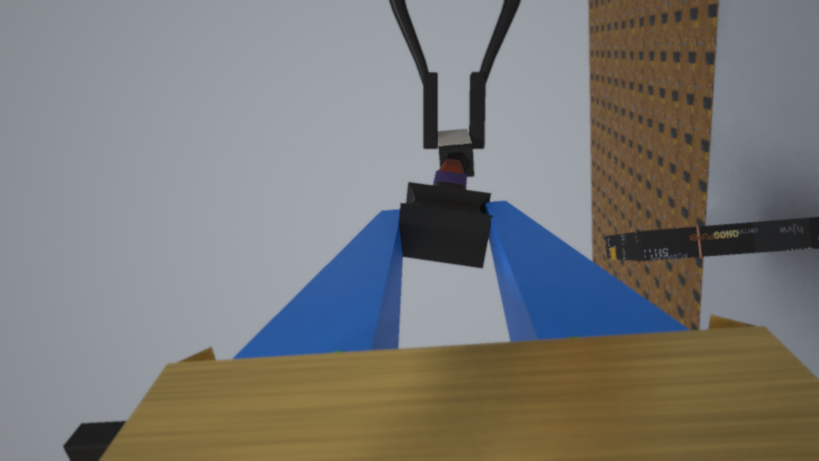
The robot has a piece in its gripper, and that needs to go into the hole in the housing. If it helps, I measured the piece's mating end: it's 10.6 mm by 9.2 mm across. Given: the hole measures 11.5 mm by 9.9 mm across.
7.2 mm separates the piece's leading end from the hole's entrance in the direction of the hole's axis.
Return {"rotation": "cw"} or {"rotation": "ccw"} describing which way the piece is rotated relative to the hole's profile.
{"rotation": "cw"}

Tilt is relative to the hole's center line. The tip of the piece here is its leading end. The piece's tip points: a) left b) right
b

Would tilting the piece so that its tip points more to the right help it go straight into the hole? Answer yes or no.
no

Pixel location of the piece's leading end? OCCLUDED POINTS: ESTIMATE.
(452, 169)

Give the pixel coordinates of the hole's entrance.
(456, 164)

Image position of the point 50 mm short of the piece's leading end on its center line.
(445, 216)

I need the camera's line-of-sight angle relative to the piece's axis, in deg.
18°

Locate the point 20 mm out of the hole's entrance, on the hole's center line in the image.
(459, 179)

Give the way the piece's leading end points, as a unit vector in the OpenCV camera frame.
[0.12, -0.42, 0.90]

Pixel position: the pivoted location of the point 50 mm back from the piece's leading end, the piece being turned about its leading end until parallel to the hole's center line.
(458, 216)

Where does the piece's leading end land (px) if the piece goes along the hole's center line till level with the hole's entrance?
(451, 164)

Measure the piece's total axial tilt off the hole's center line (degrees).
5°
